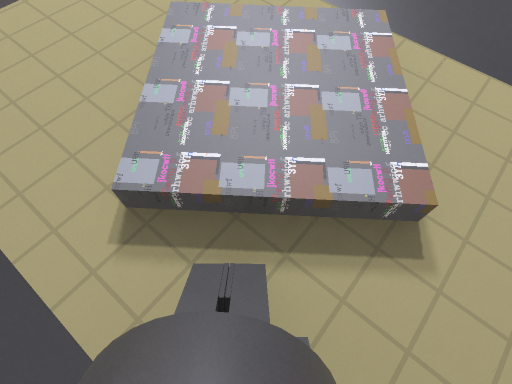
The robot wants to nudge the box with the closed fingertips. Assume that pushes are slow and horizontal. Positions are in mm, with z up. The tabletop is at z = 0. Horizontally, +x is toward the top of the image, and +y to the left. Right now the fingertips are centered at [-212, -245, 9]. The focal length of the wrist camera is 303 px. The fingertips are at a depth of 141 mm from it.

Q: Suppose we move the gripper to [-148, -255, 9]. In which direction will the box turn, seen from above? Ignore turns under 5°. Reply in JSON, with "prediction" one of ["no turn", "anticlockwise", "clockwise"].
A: {"prediction": "no turn"}
